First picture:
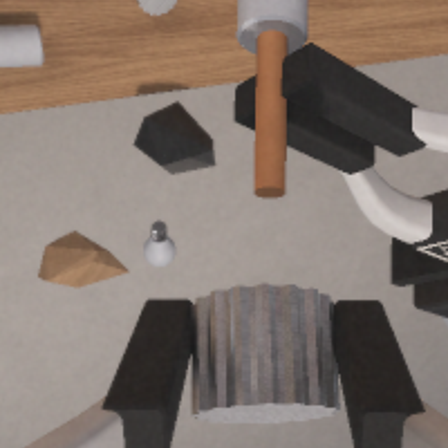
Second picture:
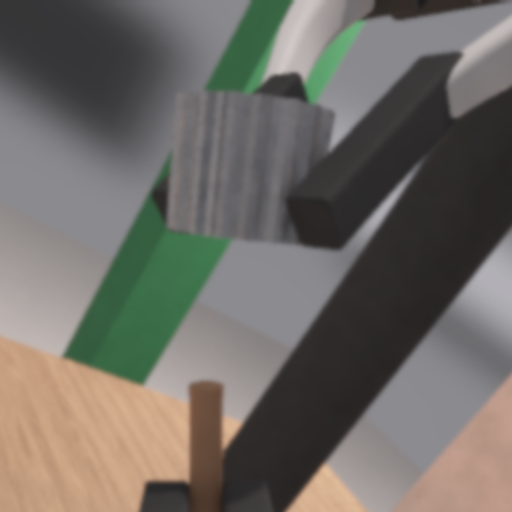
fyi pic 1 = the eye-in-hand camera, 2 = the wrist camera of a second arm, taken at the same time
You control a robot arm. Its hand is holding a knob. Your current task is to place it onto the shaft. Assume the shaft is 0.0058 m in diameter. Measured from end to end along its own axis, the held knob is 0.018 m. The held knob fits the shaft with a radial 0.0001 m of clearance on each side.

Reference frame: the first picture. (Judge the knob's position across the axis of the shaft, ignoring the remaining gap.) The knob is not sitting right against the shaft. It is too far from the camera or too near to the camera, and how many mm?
Too near to the camera, by 8 mm.

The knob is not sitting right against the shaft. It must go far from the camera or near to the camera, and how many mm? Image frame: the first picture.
Far from the camera, by 8 mm.

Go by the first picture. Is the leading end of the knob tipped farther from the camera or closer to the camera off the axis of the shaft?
farther

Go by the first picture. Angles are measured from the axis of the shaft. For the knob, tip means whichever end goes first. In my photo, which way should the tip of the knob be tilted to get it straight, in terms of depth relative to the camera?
Toward the camera

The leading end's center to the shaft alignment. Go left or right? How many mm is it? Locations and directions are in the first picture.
right, 1 mm

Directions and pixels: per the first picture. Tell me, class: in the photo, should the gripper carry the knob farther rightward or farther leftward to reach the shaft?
It should carry it farther rightward.
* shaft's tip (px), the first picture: [269, 192]
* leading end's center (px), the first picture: [262, 305]
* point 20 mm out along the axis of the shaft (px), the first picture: [267, 300]
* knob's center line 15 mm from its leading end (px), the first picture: [265, 396]
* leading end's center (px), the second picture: [240, 235]
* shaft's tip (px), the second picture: [206, 385]
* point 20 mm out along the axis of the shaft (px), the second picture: [206, 257]
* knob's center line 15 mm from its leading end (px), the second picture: [252, 127]
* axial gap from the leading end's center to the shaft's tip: 23 mm
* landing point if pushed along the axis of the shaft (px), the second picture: [236, 375]
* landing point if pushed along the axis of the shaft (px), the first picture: [264, 176]

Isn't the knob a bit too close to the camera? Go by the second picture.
No

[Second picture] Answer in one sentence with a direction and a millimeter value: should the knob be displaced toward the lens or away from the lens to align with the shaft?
It should be displaced 6 mm toward the lens.
